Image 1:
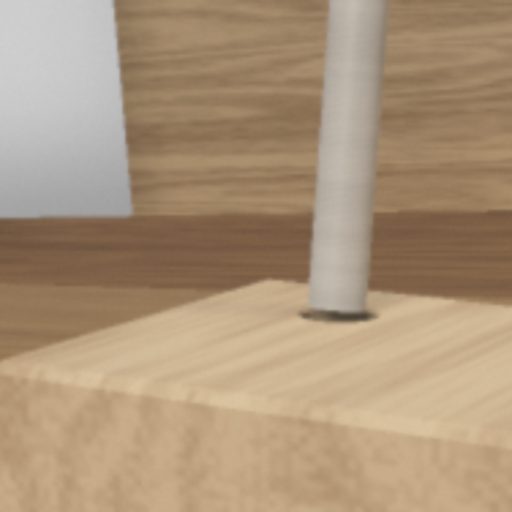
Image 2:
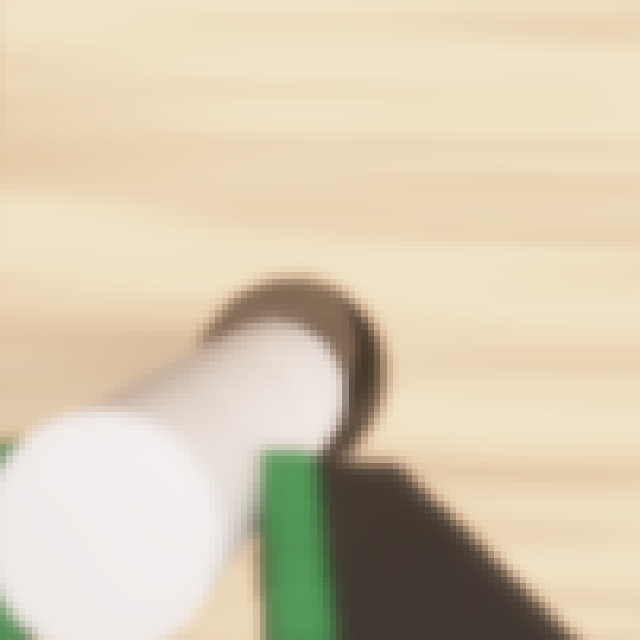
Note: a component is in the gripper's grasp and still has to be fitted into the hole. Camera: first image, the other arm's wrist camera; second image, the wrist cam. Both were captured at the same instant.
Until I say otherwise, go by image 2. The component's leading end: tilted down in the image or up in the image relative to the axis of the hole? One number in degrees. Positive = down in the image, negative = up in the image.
1
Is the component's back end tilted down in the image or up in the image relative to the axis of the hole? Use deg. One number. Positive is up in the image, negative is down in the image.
1
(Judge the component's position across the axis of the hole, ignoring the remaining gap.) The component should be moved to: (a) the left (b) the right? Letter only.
b
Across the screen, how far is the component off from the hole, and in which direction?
1 mm to the left
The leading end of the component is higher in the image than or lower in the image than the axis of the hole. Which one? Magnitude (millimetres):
lower, 1 mm
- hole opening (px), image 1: (339, 314)
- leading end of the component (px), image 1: (336, 307)
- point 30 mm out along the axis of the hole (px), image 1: (341, 71)
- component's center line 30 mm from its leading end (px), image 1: (354, 66)
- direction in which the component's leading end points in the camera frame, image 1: [-0.08, 0.99, 0.12]
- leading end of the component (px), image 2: (271, 392)
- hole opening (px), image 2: (291, 373)
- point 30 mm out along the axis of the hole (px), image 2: (319, 425)
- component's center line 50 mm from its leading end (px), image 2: (171, 475)
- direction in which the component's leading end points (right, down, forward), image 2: [0.12, 0.15, 0.98]
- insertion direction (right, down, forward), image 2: [0.01, 0.13, 0.99]
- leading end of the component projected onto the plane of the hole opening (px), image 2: (271, 391)
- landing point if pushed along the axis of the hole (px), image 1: (336, 312)
